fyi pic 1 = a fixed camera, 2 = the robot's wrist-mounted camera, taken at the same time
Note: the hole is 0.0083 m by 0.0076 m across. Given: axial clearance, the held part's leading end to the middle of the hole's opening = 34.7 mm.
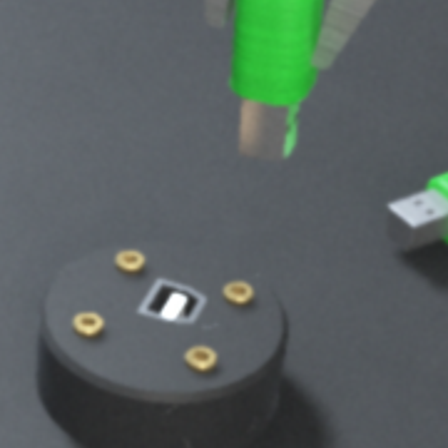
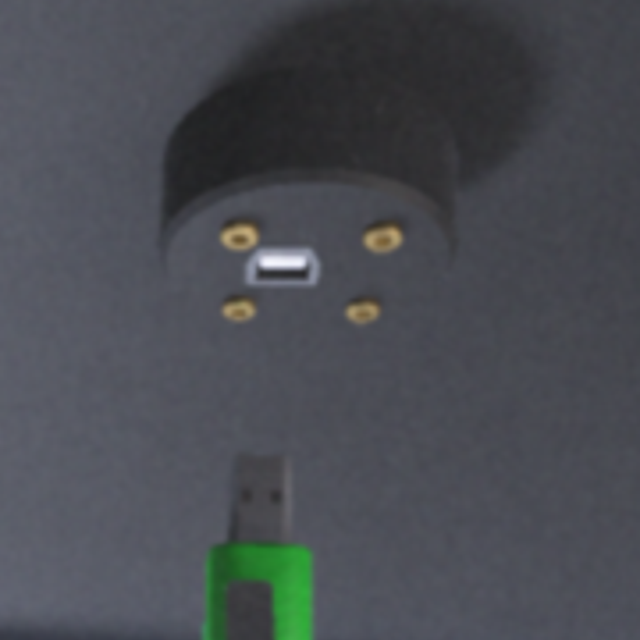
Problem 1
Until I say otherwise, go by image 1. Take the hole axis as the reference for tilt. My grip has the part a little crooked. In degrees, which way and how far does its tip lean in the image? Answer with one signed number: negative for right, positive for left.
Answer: -3°
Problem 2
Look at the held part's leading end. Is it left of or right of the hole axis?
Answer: right
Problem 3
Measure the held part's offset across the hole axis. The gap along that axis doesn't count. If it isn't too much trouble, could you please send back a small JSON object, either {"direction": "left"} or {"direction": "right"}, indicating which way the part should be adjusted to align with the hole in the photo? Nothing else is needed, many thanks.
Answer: {"direction": "left"}
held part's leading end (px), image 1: (268, 148)
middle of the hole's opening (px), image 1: (174, 302)
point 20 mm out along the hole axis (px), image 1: (184, 211)
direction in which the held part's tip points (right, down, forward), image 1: [0.01, 0.78, 0.62]
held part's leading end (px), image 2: (260, 460)
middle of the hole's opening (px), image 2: (283, 267)
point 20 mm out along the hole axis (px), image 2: (280, 393)
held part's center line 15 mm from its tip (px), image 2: (258, 574)
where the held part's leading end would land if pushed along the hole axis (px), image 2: (266, 219)
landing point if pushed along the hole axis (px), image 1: (244, 312)
